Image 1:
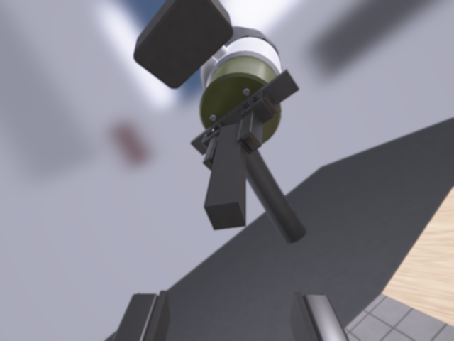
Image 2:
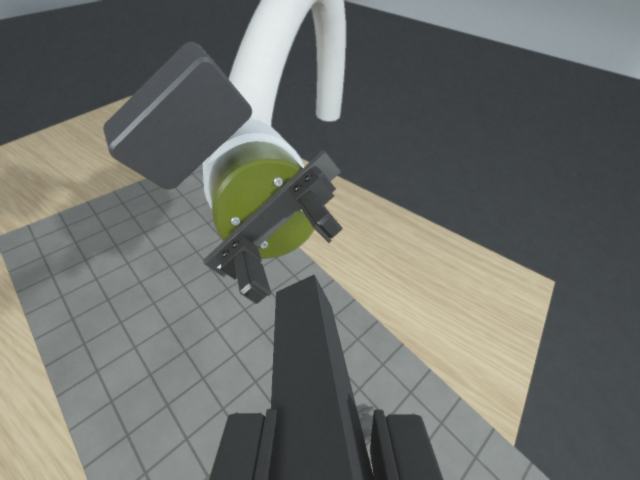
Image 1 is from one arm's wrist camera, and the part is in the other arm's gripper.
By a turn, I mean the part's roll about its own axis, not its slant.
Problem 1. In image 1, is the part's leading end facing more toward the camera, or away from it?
toward
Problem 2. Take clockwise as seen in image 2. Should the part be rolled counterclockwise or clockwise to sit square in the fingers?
clockwise
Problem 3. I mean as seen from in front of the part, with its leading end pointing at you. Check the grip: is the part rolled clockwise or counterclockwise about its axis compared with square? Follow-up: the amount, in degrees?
26 degrees clockwise
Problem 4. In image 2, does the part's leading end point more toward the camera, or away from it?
away
